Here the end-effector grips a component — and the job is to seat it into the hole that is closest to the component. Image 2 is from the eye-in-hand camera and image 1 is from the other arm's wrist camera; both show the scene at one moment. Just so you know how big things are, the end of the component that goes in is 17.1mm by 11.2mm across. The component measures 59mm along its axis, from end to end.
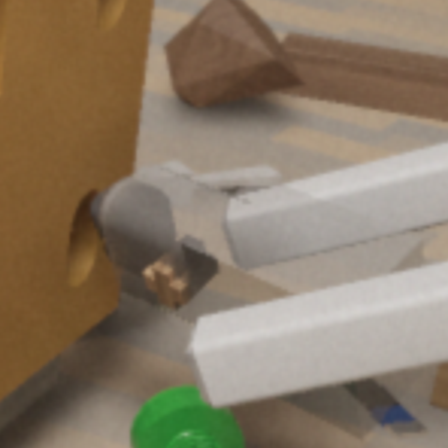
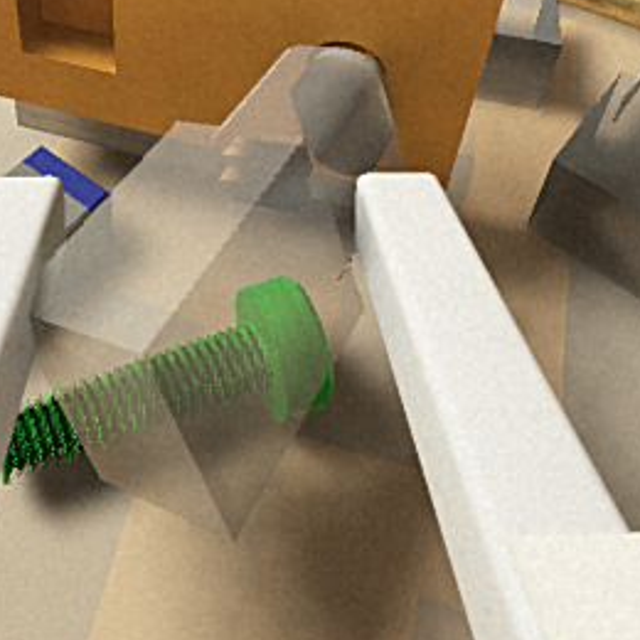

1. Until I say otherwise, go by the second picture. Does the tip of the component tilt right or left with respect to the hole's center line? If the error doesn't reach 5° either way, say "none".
Right

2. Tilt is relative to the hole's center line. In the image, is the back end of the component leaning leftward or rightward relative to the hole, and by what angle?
Leftward, 17.0°

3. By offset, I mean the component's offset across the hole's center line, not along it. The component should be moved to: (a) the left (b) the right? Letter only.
a

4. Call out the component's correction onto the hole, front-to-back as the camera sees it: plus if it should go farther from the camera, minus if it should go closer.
+4.3 mm

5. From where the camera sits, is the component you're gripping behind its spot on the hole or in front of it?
In front

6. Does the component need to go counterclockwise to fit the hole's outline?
No

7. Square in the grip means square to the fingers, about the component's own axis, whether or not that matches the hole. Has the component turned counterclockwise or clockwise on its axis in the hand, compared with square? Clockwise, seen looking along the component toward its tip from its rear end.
Counterclockwise
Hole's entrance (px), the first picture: (84,238)
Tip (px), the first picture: (103,212)
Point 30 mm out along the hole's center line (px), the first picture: (244,285)
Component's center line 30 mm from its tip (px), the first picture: (238,272)
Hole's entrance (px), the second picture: (342,86)
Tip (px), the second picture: (368,78)
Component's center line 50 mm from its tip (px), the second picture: (170,352)
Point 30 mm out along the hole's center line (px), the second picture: (304,252)
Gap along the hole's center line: 1.5 mm
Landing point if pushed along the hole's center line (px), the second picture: (370,71)
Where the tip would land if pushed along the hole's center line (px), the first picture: (95,210)
